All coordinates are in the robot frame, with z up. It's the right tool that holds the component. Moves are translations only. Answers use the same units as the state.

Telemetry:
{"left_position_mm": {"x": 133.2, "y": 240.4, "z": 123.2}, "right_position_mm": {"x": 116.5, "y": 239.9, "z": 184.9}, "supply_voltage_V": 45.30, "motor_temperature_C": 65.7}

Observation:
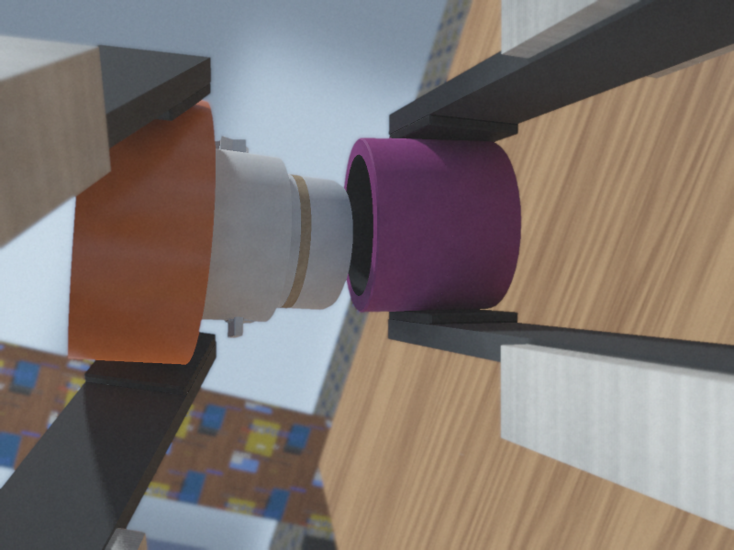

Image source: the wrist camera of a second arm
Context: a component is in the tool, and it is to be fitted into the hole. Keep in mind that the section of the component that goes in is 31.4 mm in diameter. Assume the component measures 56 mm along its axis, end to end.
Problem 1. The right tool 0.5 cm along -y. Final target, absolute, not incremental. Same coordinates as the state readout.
{"x": 116.5, "y": 234.9, "z": 184.9}
